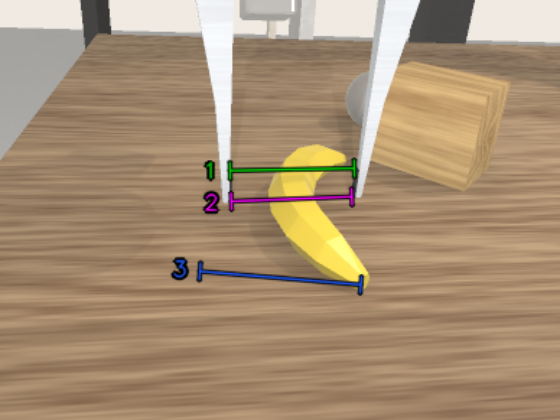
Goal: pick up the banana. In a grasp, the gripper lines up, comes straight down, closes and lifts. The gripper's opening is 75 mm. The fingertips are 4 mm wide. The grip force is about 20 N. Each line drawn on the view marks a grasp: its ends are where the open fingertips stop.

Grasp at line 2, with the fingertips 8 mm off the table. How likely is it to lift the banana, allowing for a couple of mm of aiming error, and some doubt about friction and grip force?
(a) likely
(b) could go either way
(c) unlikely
a
